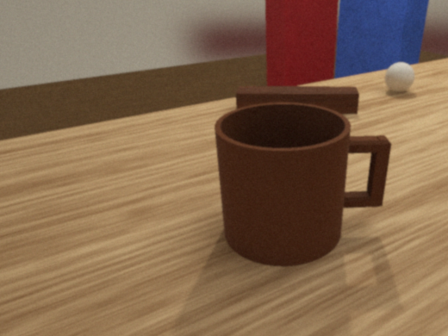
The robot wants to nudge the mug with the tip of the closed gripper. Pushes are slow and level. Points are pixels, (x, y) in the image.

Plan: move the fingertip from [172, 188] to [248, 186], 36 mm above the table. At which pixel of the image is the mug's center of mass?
[290, 188]

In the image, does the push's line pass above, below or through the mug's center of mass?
Through it

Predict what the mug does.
It slides along with almost no turn.
